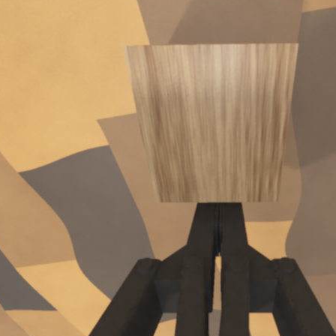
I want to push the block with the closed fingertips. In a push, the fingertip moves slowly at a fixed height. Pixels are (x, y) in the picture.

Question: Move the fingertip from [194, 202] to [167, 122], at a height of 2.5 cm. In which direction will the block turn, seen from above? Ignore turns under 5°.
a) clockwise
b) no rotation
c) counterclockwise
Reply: a

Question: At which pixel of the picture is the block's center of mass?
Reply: [217, 114]

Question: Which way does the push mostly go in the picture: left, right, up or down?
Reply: up
